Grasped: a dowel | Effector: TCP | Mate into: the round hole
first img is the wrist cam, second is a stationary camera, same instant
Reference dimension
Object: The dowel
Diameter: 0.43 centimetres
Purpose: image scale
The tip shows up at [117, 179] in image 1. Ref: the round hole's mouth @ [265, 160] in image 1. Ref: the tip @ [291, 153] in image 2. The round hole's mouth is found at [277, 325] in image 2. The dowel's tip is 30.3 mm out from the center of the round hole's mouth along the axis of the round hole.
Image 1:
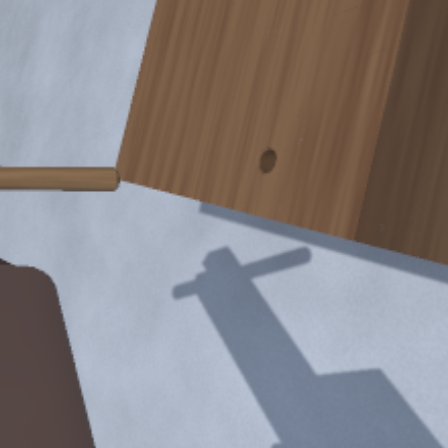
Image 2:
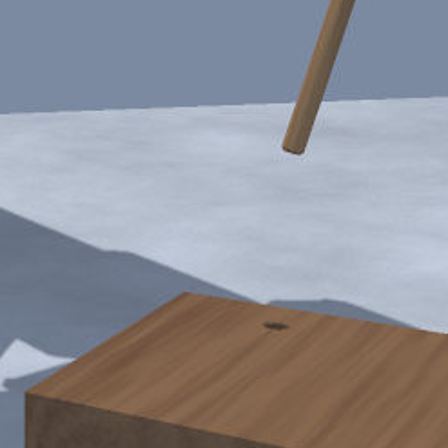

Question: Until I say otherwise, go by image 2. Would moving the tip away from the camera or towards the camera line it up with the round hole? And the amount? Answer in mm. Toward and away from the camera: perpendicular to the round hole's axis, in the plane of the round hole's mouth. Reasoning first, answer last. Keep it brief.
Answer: Image 2: tip at [291, 153], round hole at [277, 325]
Image 1: tip at [117, 179], round hole at [265, 160]
Let g be the gap along the axis, d the offset away from image 2's camera, and s the offset to the right in image 2
s ≈ 1.3 mm
In image 2 it looks 32.2 mm out along the axis: 0.95 g + 0.31 d = 32.2
In image 1 it looks 10.3 mm across the axis (down is positive): 0.91 d + 0.42 s = 10.3
Solving: g = 30.4 mm, d = 10.7 mm
Final answer: towards, 10.7 mm

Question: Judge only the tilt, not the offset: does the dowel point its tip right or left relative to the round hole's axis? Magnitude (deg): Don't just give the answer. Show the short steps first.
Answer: Tip at [291, 153]
20 mm back along its center line: [326, 50]
If it were straight, that would be at [296, 46]
The difference has a component of 30.4 px right
At about 5.61 px/mm, that's 30.4 / 5.61 = 5.4 mm
Its tail end leans asin(5.4 / 20) = 16° that way, so its tip points left
Final answer: left, 16°

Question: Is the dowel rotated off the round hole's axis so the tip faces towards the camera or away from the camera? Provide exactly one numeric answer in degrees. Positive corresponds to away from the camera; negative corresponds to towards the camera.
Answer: -10
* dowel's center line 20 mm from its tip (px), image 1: [5, 178]
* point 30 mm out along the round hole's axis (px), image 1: [126, 122]
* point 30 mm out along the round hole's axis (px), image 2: [283, 166]
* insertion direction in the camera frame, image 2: [0.02, 0.97, 0.24]
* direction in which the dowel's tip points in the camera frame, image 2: [-0.28, 0.95, 0.14]
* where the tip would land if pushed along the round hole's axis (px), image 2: [284, 307]
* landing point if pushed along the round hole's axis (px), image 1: [261, 216]

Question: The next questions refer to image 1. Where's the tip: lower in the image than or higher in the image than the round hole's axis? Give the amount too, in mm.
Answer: lower, 10.5 mm

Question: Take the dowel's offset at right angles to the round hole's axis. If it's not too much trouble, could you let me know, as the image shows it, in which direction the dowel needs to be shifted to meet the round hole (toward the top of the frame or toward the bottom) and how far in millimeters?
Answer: Toward the top of the frame, 10.5 mm
